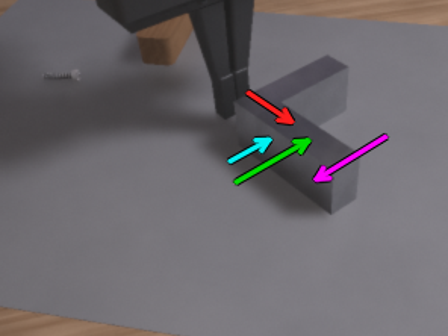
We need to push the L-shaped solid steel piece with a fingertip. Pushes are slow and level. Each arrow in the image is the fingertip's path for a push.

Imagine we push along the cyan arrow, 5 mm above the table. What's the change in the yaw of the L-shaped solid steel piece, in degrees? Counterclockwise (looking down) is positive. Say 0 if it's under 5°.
-22

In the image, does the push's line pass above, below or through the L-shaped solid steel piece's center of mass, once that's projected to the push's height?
Above it

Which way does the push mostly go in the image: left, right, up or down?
right
